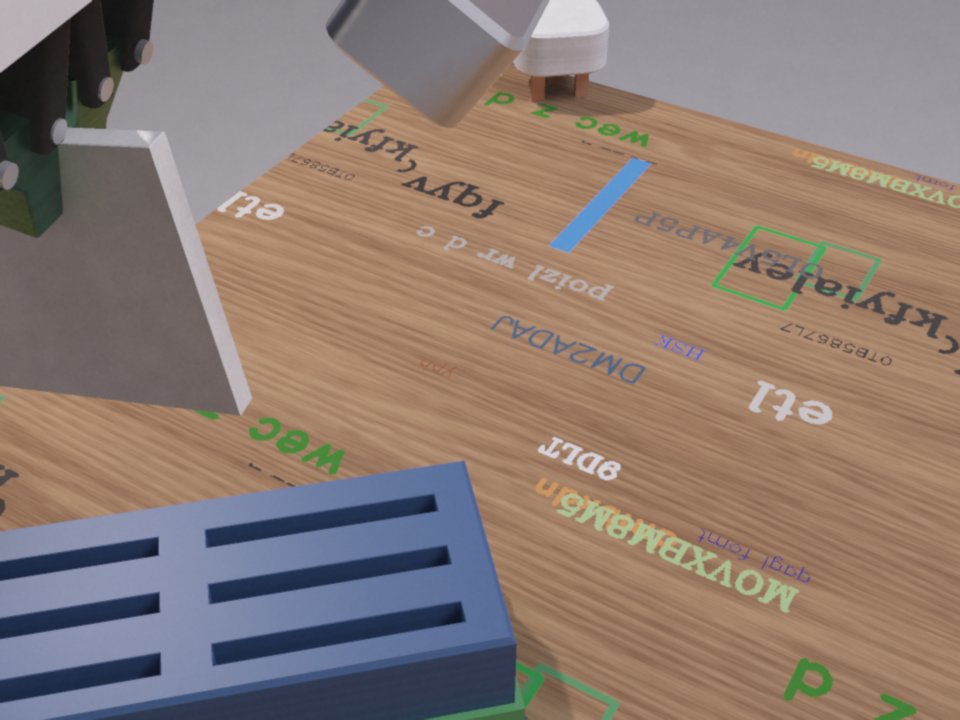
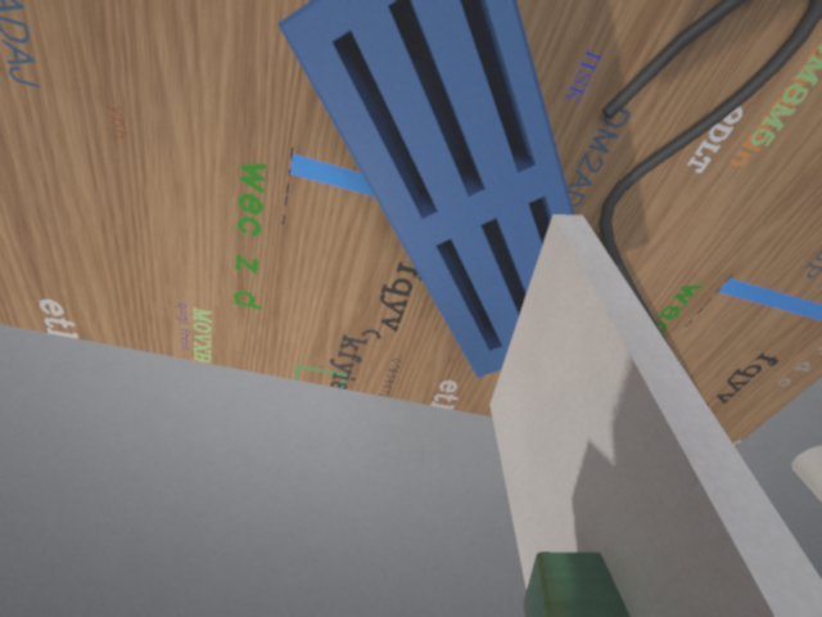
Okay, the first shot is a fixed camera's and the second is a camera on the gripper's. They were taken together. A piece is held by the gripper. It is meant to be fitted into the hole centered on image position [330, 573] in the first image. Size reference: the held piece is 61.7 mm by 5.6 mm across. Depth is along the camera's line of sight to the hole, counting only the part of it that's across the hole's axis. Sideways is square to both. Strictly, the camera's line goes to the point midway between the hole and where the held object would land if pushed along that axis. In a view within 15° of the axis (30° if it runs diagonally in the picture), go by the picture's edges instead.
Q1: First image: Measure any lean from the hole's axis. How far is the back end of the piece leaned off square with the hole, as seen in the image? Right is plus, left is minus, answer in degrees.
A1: -7°
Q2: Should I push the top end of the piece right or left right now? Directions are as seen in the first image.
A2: Right
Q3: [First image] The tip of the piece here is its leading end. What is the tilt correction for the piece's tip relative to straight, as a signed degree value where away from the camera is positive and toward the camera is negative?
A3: +4°
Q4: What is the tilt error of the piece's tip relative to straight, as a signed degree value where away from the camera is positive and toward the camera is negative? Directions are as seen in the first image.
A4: -4°
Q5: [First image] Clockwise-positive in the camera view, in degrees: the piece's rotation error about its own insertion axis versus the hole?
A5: 29°
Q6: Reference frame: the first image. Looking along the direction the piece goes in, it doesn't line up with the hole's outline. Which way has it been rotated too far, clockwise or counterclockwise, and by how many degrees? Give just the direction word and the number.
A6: clockwise 29
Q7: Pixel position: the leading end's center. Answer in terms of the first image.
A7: (121, 392)
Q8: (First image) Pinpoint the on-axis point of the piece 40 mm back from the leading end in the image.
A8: (58, 240)
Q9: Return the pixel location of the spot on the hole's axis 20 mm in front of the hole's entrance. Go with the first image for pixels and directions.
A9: (324, 522)
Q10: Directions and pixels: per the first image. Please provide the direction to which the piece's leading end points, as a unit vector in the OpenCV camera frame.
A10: [0.13, 0.77, 0.63]
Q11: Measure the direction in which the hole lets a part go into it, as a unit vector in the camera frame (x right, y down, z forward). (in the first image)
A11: [0.00, 0.76, 0.66]
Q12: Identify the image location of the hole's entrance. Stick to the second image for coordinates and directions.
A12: (442, 108)
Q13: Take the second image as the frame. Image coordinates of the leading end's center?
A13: (526, 330)
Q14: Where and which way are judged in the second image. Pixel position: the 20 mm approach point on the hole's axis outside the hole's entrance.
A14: (448, 120)
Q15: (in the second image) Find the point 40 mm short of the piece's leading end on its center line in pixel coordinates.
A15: (582, 504)
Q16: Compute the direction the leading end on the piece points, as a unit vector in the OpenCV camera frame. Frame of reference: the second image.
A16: [-0.02, -0.69, 0.73]
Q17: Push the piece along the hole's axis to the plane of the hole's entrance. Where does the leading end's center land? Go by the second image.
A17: (479, 216)
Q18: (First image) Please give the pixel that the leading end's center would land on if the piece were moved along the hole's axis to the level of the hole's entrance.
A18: (173, 592)
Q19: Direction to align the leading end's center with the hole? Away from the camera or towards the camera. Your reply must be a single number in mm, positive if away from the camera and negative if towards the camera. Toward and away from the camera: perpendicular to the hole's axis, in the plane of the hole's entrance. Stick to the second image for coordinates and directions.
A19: -40.0
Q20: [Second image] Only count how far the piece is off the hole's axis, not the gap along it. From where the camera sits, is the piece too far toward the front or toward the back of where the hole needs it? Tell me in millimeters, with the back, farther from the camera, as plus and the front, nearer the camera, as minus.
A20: +40.0 mm
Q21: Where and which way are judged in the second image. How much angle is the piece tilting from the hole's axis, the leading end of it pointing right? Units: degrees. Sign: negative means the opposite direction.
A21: 3
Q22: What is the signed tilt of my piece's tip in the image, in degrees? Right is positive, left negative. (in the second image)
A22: 3°
